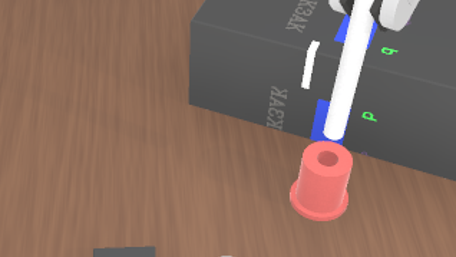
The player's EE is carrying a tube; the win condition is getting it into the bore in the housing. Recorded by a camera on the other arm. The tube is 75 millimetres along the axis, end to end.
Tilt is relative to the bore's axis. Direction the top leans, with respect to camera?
Away from the camera.
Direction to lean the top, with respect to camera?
Toward the camera.
